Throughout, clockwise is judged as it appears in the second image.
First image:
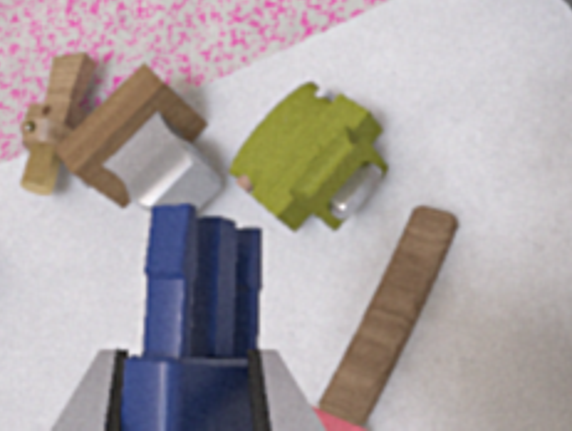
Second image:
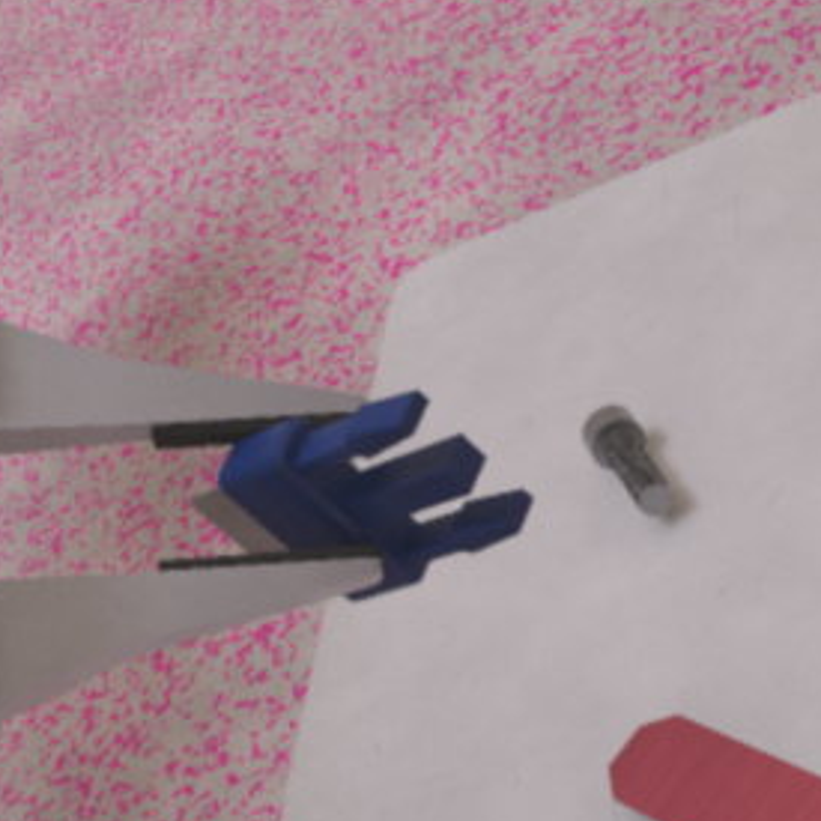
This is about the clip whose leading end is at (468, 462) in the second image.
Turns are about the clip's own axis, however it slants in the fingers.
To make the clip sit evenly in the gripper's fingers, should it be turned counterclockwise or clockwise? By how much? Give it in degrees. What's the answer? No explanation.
counterclockwise, 31 degrees
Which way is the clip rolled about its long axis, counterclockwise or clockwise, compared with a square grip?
clockwise
